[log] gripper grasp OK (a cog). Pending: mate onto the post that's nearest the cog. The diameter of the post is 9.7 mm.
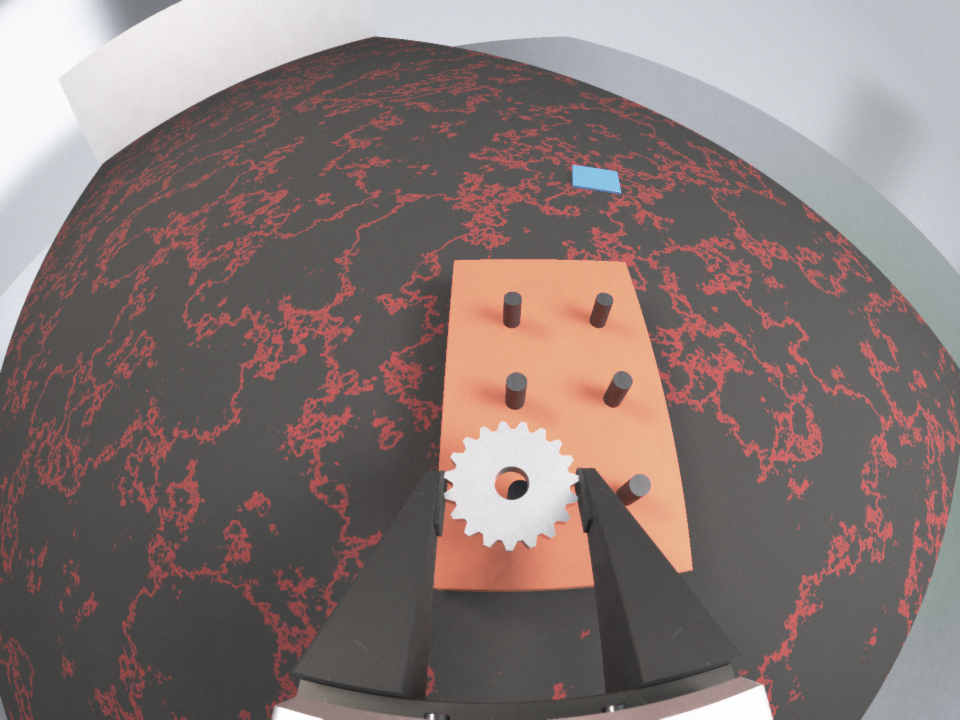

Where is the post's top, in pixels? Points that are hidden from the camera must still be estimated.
(520, 491)

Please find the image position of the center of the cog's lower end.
(510, 487)

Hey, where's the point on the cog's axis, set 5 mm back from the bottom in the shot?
(511, 484)

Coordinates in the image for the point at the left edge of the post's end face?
(507, 491)

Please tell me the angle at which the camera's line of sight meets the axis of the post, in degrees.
13.6 degrees

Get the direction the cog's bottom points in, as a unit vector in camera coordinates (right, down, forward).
[0.04, 0.54, 0.84]

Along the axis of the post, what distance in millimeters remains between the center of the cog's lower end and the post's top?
Hard to tell from nearly end-on: probably 1 to 17 mm. A side view would help.

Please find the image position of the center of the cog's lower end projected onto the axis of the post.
(522, 484)

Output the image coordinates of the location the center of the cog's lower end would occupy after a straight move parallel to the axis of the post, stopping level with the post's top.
(509, 494)

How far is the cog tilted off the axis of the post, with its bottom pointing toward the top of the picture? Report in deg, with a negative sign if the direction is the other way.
0.0

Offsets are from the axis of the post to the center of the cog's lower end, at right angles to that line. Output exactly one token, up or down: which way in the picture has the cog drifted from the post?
down

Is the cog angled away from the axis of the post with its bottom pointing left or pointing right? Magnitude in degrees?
0.0 degrees
